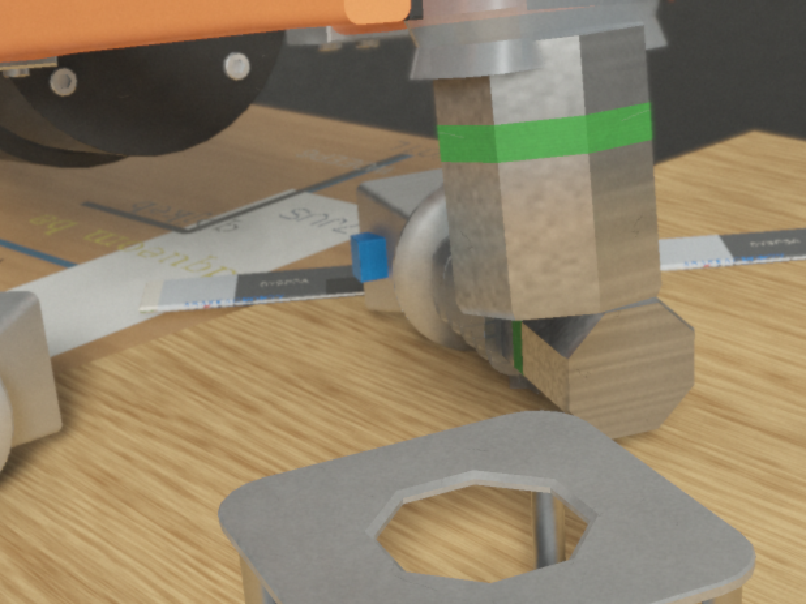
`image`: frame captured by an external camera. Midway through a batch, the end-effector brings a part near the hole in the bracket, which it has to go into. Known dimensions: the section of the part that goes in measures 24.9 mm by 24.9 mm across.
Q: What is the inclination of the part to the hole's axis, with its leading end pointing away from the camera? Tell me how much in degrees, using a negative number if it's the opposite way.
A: -9.9
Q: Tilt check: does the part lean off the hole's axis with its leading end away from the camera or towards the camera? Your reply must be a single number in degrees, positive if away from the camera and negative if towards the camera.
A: -9.9
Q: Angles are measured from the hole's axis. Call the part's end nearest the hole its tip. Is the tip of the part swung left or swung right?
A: It's swung right.
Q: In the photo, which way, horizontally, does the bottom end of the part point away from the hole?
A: Right
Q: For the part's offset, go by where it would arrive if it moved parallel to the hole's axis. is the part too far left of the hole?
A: no
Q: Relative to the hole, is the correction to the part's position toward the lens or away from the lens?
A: Toward the lens
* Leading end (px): [560, 296]
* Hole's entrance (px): [481, 523]
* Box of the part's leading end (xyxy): [463, 276, 656, 319]
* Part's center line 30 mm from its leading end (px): [538, 50]
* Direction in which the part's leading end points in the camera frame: [0.12, 0.95, 0.29]
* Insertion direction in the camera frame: [0.08, 0.89, 0.45]
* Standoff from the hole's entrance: 29.4 mm
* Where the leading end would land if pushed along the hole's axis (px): [565, 504]
